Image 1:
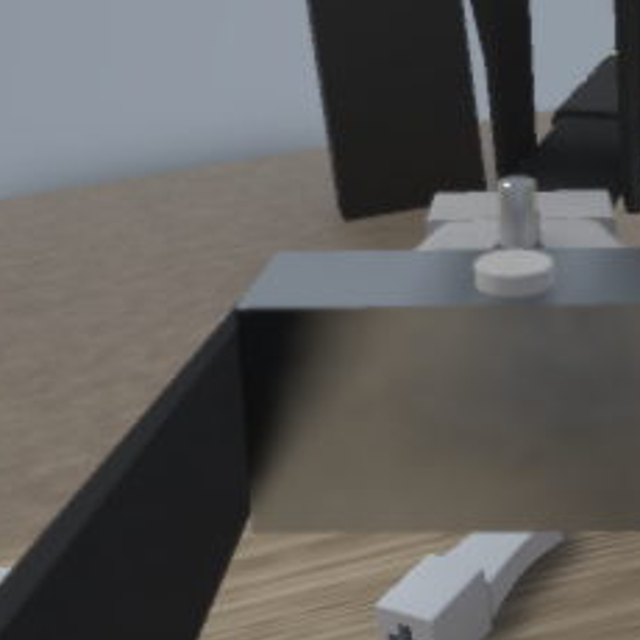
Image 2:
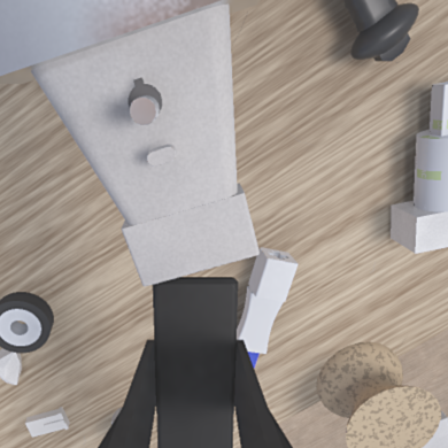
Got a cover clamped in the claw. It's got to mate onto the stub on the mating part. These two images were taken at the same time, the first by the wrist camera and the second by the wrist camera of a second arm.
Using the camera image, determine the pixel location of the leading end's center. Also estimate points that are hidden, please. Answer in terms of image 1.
(522, 222)
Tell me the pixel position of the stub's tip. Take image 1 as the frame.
(537, 223)
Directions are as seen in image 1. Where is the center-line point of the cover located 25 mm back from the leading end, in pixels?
(520, 273)
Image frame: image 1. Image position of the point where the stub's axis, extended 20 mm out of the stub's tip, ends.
(501, 271)
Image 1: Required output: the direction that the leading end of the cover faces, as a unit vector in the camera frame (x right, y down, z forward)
[0.03, -0.20, 0.98]
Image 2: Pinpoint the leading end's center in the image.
(200, 263)
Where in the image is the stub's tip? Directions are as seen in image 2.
(195, 278)
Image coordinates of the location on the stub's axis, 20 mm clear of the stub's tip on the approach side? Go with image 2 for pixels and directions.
(195, 200)
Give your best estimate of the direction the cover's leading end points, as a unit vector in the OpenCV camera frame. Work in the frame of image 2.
[0.28, 0.88, 0.39]
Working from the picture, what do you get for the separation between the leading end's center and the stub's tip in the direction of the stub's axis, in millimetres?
4.7 mm
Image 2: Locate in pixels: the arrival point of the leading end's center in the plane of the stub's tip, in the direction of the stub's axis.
(200, 280)
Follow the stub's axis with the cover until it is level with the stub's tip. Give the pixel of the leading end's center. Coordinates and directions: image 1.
(530, 212)
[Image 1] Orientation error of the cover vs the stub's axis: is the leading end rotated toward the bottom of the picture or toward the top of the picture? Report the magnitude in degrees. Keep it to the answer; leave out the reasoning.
Down, 6 deg
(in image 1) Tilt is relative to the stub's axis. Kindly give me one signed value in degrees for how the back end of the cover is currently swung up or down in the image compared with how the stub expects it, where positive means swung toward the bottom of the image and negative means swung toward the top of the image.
-6°
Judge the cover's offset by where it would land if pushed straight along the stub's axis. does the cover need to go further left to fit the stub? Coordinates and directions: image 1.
no
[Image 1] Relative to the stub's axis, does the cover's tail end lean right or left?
Right
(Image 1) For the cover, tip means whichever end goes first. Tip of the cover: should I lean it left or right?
Right.
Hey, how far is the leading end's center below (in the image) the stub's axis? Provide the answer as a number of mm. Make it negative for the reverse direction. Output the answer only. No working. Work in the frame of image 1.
-1.9
